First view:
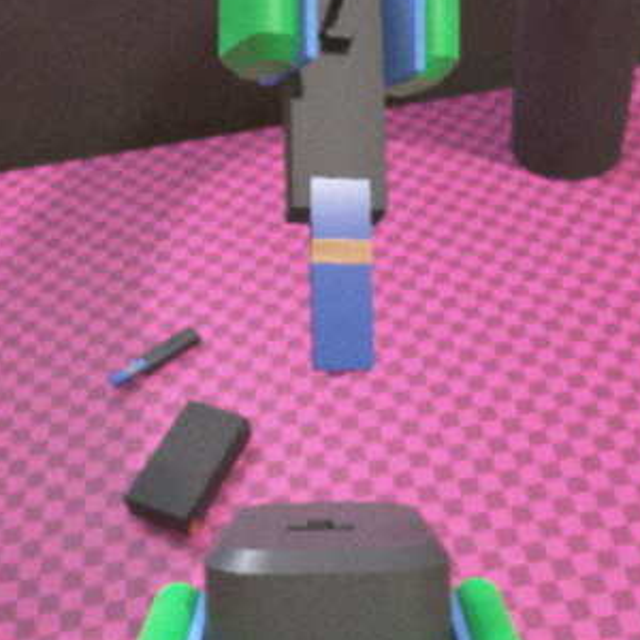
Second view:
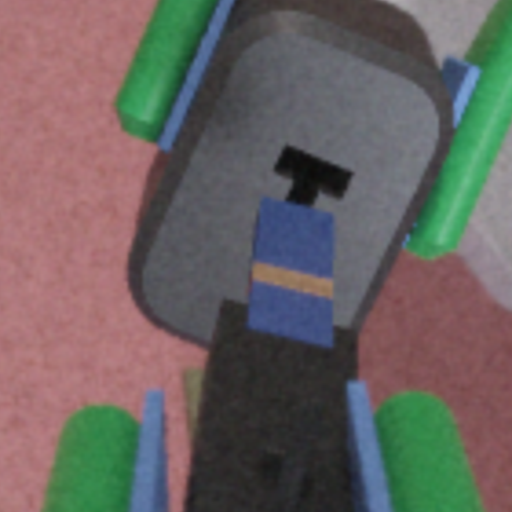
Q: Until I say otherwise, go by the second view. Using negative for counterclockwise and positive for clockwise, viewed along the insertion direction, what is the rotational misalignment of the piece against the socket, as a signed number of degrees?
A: -10°

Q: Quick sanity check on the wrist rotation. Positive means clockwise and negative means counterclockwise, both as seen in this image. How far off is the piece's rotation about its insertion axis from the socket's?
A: -10°

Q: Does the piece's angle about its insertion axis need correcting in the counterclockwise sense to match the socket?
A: No.

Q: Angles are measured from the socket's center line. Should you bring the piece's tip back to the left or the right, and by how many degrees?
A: The left, 3°

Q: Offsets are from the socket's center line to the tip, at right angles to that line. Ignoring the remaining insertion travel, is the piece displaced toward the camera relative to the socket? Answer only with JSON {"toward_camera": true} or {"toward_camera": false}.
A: {"toward_camera": true}

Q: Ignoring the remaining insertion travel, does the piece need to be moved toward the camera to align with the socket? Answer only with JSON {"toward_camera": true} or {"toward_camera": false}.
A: {"toward_camera": false}

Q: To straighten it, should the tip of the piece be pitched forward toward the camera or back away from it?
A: The tip should be pitched back away from the camera.

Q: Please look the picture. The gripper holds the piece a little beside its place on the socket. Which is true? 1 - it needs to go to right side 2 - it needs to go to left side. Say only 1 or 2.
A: 1

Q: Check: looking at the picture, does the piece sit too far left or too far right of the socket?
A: Too far left
